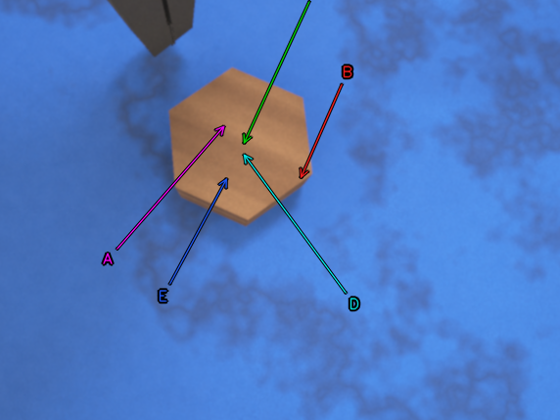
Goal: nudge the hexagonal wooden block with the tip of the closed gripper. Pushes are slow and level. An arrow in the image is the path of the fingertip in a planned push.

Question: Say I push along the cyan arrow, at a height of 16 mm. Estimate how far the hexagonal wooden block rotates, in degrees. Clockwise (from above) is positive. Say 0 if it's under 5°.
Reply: 0

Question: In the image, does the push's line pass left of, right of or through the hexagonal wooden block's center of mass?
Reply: Through it

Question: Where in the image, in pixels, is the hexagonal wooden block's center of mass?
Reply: (239, 149)
